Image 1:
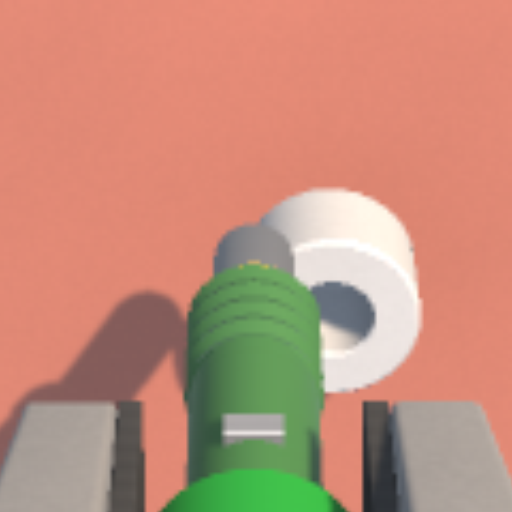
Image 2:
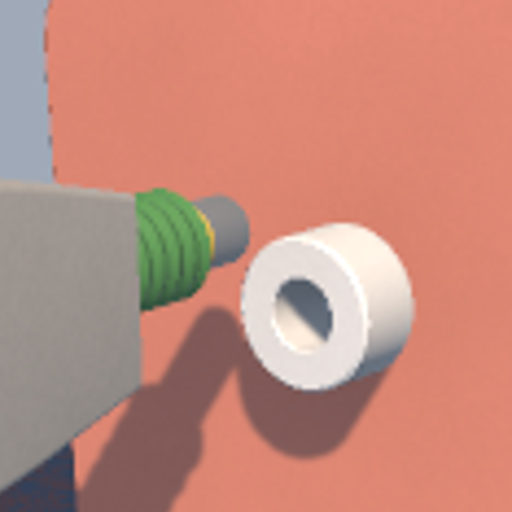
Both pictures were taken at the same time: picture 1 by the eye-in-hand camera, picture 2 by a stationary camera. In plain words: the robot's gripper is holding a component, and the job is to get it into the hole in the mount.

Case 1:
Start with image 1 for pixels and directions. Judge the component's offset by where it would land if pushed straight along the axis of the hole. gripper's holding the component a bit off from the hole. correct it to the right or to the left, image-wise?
to the right

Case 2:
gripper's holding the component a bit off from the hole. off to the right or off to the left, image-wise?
to the left

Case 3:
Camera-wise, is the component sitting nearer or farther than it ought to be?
nearer
